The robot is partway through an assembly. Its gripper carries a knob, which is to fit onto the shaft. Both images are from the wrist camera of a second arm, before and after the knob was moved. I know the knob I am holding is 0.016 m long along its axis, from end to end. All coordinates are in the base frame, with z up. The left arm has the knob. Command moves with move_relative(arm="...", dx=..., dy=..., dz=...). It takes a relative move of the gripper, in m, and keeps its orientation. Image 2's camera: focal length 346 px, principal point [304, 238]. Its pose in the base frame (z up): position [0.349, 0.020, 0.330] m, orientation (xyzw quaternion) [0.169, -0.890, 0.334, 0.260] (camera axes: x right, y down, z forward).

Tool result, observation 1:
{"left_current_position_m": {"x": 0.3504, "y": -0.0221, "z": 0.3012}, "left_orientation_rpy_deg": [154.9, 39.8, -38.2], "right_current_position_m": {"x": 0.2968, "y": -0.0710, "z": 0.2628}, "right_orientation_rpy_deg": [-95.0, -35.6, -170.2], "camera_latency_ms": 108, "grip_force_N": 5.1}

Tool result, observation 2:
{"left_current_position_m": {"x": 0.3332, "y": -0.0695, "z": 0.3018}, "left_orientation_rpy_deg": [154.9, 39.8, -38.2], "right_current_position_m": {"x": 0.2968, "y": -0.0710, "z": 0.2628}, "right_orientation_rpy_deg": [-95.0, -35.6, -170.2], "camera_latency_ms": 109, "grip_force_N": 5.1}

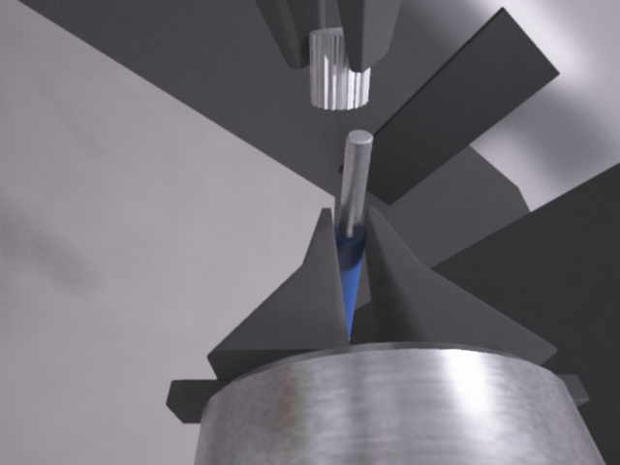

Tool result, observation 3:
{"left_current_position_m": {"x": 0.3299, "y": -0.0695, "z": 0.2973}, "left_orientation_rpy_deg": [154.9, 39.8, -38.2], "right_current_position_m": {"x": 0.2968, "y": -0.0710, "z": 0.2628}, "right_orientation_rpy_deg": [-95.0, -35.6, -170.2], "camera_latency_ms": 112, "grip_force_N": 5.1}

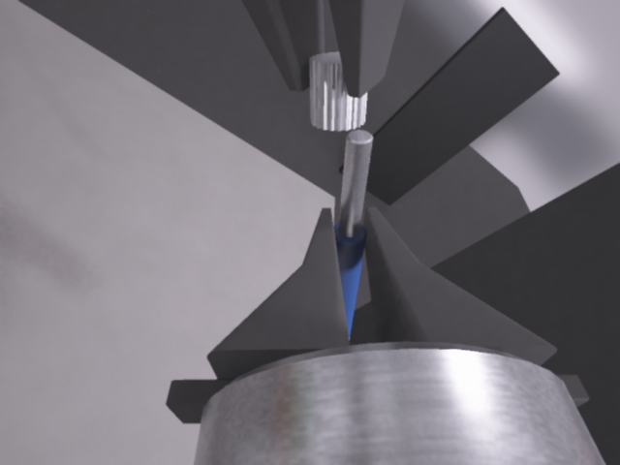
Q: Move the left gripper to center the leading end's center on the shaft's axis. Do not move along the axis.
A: move_relative(arm="left", dx=-0.0051, dy=0.0035, dz=0.0038)

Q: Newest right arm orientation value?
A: [-95.0, -35.6, -170.2]

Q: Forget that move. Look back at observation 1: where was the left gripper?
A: {"x": 0.3504, "y": -0.0221, "z": 0.3012}

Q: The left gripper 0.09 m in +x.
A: move_relative(arm="left", dx=0.0900, dy=0.0000, dz=0.0000)
